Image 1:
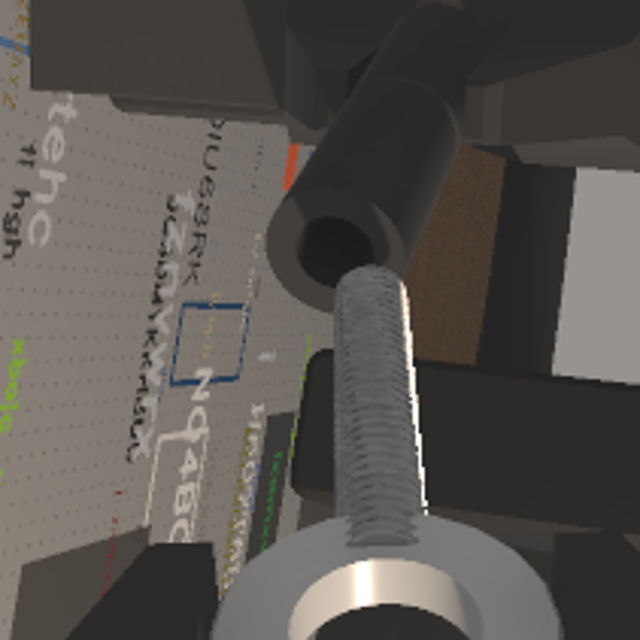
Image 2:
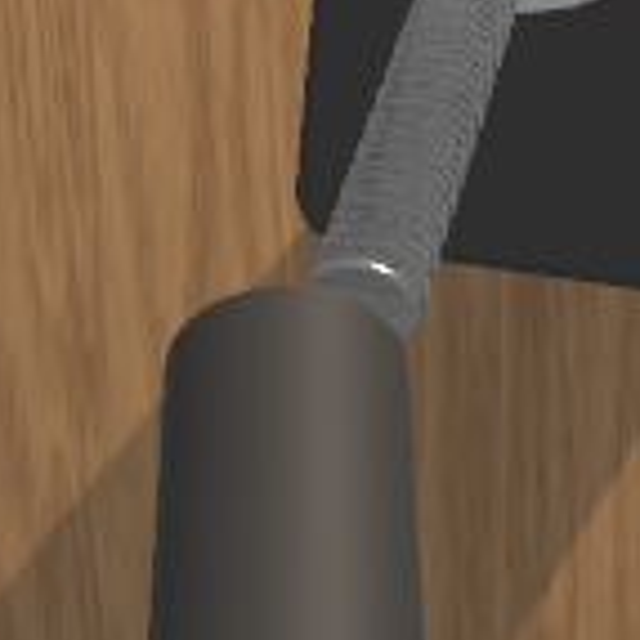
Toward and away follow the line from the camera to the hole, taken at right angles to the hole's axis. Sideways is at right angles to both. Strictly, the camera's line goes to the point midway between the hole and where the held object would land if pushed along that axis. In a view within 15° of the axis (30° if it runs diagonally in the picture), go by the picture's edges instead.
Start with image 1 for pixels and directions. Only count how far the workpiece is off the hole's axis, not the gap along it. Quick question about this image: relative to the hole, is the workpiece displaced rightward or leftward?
It's displaced rightward.
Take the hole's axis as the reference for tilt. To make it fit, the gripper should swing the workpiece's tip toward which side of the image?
Right
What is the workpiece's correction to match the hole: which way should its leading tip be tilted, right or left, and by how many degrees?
Right, 14 degrees
